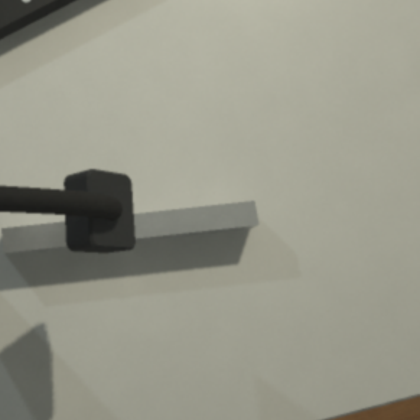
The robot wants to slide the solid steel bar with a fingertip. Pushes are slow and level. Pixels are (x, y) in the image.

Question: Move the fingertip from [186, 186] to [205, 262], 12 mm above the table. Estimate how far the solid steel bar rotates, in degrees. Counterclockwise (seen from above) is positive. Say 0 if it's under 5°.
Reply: -25
